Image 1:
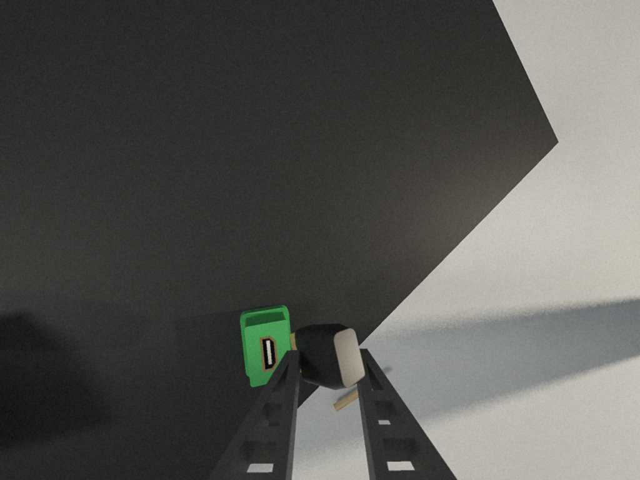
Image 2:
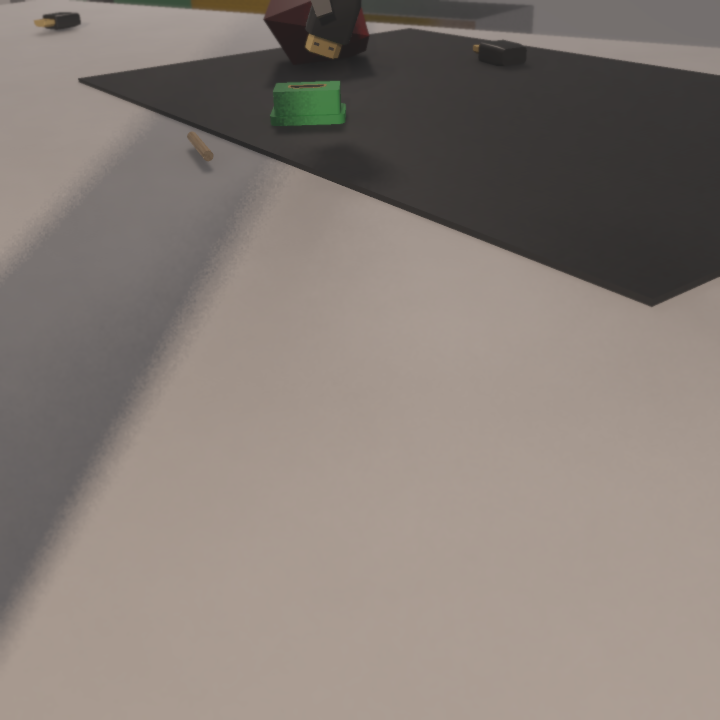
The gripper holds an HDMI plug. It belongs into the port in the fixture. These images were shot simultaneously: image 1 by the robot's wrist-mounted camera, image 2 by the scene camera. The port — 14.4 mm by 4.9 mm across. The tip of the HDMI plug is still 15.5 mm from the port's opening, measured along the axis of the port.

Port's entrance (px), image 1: (269,353)
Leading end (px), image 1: (297,350)
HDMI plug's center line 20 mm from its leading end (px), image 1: (326,354)
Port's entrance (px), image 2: (307,86)
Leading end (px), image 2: (321,52)
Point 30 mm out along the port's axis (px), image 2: (302,12)
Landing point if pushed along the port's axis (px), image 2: (323,90)
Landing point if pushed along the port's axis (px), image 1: (291,332)

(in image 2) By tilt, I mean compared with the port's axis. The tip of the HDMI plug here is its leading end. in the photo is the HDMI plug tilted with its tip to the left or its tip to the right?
left

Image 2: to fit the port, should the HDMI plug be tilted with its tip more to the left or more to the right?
right

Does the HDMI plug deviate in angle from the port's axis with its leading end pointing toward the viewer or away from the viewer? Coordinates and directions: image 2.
Away

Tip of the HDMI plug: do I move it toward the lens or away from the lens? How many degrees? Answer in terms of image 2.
Toward the lens, 24°

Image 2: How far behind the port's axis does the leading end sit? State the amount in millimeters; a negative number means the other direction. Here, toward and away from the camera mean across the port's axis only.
-10.9

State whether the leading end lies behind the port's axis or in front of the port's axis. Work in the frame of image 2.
In front

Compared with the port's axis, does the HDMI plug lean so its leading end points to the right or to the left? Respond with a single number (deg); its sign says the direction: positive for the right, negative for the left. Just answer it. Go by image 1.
-24

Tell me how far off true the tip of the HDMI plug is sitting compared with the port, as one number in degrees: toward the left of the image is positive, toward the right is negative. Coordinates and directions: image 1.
24°

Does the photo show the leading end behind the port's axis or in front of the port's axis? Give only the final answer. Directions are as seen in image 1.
In front

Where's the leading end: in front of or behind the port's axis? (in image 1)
In front
